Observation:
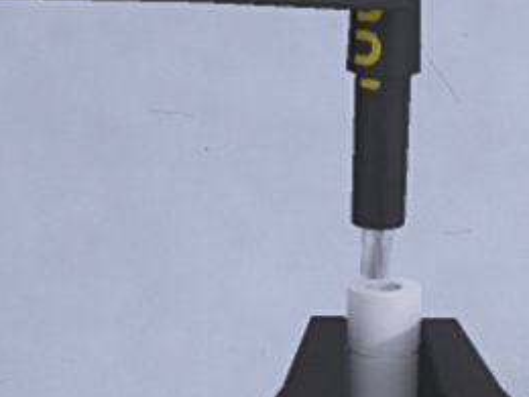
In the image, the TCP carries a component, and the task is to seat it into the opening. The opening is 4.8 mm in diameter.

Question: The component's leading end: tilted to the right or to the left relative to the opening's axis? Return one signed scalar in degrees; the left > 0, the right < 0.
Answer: 0.8

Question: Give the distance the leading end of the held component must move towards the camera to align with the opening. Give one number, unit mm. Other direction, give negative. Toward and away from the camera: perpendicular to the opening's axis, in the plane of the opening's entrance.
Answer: -2
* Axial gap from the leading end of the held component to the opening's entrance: 2 mm
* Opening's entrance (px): (384, 285)
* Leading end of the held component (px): (376, 274)

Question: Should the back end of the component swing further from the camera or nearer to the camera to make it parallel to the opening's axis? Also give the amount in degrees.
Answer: 6.2° further

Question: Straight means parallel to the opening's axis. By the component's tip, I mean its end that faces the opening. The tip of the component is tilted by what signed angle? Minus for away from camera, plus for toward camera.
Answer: -6.2°
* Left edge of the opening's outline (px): (366, 285)
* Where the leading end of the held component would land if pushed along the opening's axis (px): (375, 288)
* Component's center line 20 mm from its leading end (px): (381, 128)
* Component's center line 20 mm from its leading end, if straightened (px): (379, 125)
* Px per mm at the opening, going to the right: 7.4
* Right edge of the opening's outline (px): (402, 286)
